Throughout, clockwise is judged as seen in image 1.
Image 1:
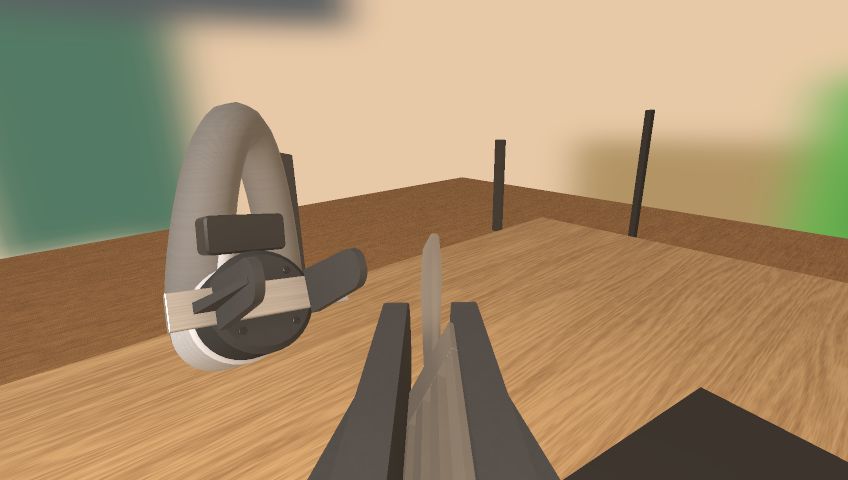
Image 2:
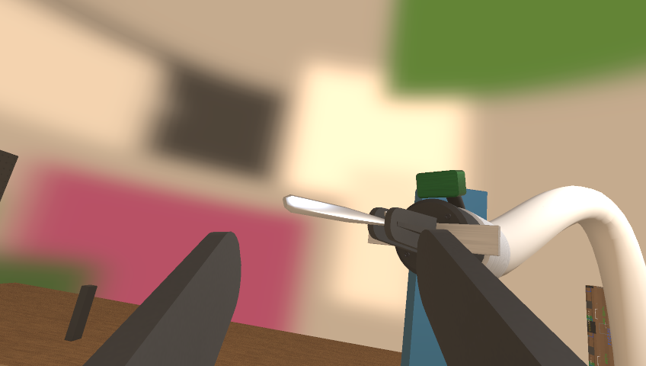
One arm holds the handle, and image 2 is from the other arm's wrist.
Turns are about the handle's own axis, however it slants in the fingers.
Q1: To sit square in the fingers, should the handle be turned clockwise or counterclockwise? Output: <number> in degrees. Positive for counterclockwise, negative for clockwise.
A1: 28
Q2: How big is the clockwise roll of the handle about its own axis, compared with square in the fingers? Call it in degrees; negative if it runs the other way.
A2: 28
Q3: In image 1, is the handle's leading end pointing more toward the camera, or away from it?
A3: Away
